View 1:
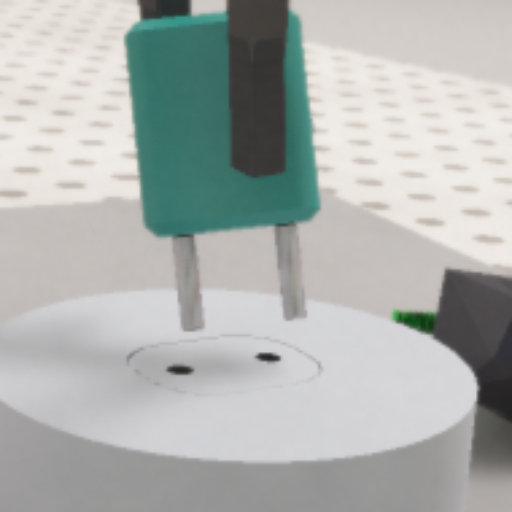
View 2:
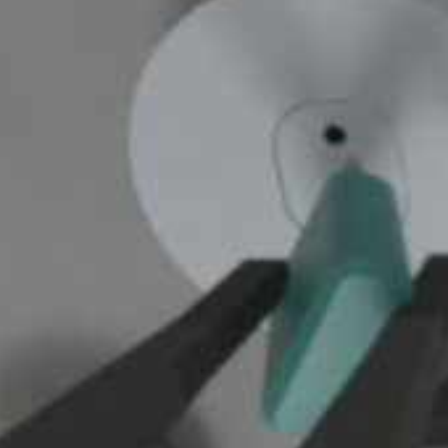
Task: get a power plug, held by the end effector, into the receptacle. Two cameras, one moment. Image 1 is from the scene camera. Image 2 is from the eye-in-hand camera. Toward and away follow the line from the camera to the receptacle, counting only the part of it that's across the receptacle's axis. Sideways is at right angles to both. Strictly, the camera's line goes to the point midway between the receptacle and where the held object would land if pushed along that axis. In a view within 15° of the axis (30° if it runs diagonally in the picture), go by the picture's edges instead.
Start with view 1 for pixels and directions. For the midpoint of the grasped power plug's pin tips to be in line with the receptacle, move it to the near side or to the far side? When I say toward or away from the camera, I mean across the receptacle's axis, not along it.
Near side
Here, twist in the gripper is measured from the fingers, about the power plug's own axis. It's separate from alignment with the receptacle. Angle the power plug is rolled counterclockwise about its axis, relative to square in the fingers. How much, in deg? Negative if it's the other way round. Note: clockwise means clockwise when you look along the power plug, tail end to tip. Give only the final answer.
-32
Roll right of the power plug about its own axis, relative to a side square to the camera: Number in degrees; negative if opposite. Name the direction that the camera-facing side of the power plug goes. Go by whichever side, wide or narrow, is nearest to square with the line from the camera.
-1
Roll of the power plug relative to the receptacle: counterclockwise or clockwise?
Clockwise
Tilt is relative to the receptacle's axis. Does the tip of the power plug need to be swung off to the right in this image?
No.
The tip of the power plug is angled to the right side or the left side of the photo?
It is angled to the right side.
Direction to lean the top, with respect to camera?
Toward the camera.
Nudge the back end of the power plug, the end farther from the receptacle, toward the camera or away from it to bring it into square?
Toward the camera
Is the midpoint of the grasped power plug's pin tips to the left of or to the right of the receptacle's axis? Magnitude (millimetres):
Right, 3 mm
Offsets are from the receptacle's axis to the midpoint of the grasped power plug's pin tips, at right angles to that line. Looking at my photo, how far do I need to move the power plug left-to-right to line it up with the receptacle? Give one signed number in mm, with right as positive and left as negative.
-3 mm
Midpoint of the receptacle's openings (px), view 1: (224, 363)
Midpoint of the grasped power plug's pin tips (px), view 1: (244, 325)
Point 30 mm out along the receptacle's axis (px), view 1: (235, 206)
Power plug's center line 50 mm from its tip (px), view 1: (215, 57)
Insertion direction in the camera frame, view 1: [-0.07, 0.96, 0.28]
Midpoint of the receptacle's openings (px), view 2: (341, 174)
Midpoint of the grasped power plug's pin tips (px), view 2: (333, 203)
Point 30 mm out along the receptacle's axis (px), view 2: (286, 240)
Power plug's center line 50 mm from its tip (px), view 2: (337, 330)
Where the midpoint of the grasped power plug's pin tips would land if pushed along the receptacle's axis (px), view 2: (344, 189)
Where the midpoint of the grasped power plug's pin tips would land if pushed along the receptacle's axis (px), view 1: (242, 361)
